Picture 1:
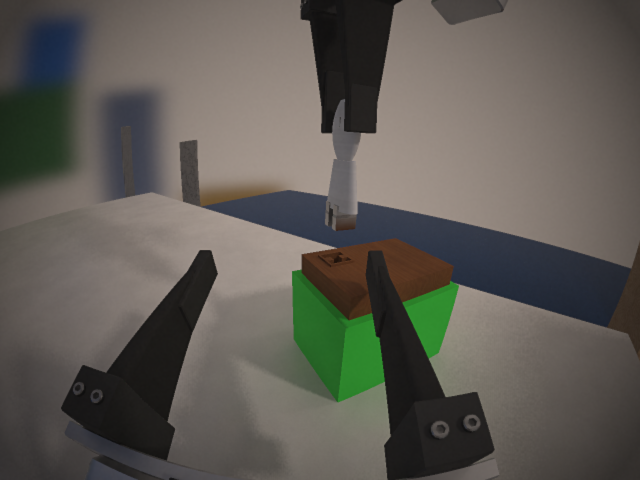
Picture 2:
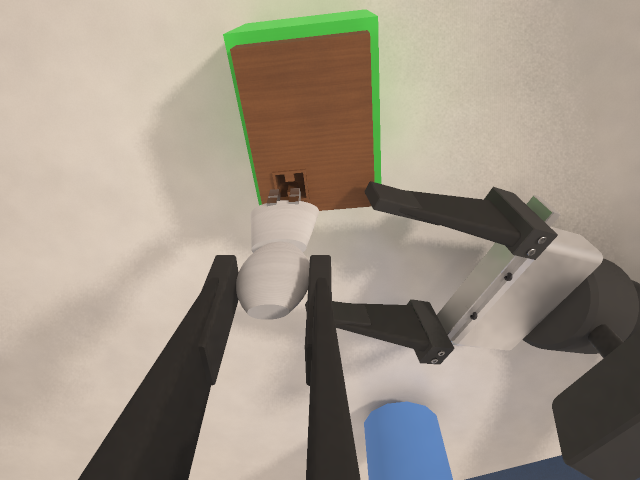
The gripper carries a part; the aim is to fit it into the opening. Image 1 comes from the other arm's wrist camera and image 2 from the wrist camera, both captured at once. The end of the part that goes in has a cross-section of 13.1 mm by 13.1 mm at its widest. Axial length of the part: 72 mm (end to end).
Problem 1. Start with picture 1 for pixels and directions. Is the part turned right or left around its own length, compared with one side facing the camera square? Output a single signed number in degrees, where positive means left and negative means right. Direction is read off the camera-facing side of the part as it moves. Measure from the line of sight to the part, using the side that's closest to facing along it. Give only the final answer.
-30

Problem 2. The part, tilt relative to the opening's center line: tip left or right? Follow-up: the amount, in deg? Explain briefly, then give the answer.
Tip at (339, 226)
50 mm back along its center line: (345, 139)
If it were straight, that would be at (343, 139)
The difference has a component of 2.1 px right
At about 1.83 px/mm, that's 2.1 / 1.83 = 1.1 mm
Its rear end leans asin(1.1 / 50) = 1° that way, so its tip points left
Answer: left, 1 deg

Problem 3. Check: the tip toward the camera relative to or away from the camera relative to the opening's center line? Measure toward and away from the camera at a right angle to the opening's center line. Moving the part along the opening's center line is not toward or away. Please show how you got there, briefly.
Picture 1: tip at (339, 226), opening at (336, 257)
Picture 2: tip at (286, 201), opening at (290, 186)
Let g be the gap along the axis, d the offset away from picture 1's camera, and s the offset to the right in picture 1
s ≈ 1.4 mm
In picture 1 it looks 17.9 mm out along the axis: 0.92 g + 0.39 d = 17.9
In picture 2 it looks -0.7 mm across the axis (right is positive): -0.97 d + 0.25 s = -0.7
Solving: g = 19.0 mm, d = 1.1 mm
Answer: away

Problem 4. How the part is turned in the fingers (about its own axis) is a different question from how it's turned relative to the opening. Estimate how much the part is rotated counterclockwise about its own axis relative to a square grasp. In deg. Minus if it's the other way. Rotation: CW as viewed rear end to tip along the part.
3

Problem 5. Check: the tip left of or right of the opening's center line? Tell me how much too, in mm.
right, 1.4 mm

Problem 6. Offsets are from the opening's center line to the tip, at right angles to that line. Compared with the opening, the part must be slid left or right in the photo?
Left
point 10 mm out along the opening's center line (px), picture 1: (336, 241)
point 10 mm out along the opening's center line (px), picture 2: (289, 195)
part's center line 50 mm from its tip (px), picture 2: (275, 266)
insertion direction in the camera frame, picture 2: [0.01, -0.54, 0.84]
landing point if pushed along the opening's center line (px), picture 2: (289, 183)
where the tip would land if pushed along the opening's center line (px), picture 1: (338, 256)

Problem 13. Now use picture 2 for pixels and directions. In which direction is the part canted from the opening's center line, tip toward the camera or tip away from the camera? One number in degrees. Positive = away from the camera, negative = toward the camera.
1
